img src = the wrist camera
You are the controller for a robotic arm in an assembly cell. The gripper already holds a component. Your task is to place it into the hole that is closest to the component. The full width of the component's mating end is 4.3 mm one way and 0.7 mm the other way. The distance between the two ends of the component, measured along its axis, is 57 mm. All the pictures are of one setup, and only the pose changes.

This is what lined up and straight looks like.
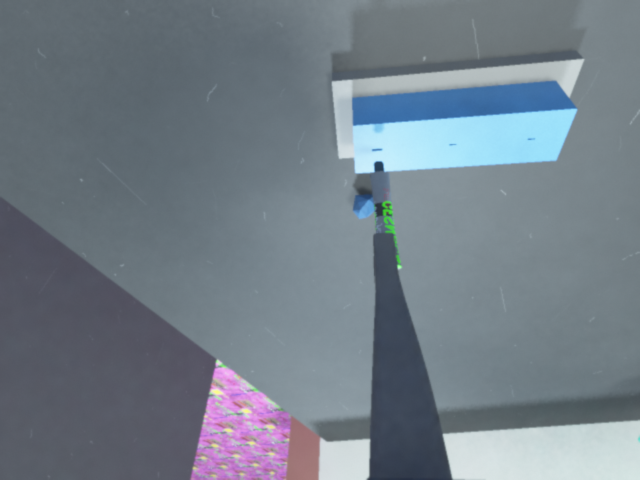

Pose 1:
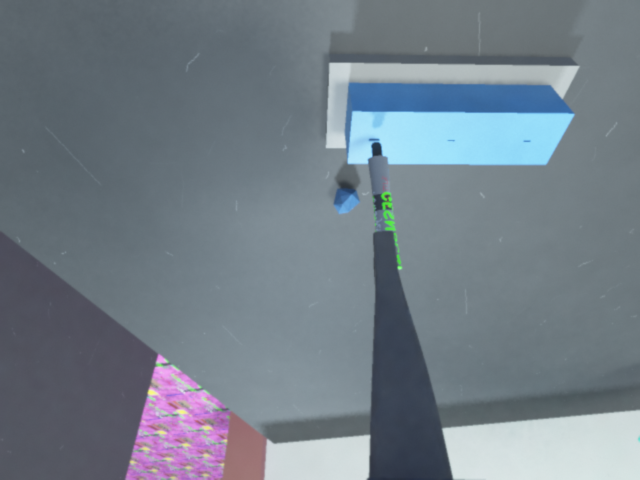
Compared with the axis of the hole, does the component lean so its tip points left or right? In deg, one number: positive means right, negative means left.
4
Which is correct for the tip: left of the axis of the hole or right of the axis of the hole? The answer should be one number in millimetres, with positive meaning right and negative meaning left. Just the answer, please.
1
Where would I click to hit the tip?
(376, 142)
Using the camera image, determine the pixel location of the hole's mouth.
(374, 139)

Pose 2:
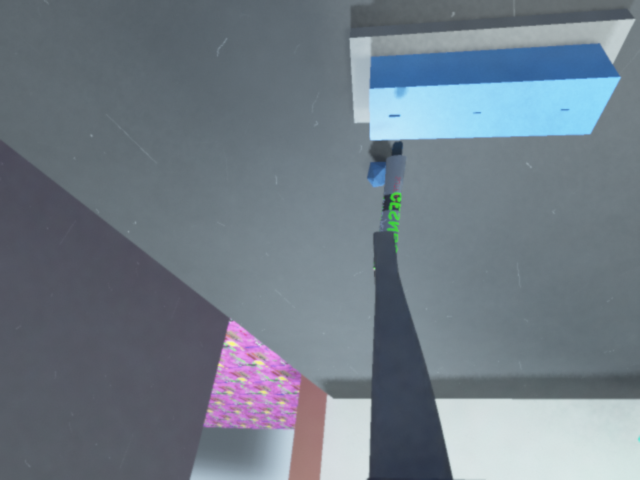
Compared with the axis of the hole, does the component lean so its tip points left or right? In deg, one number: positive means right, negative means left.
6
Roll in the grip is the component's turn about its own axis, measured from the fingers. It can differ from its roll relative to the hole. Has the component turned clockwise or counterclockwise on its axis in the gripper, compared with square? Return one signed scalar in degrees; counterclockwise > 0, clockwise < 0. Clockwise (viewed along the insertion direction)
13
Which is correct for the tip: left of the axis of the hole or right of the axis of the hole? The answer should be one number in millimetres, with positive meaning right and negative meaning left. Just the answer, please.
1
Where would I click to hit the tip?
(398, 141)
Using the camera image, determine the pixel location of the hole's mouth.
(394, 115)
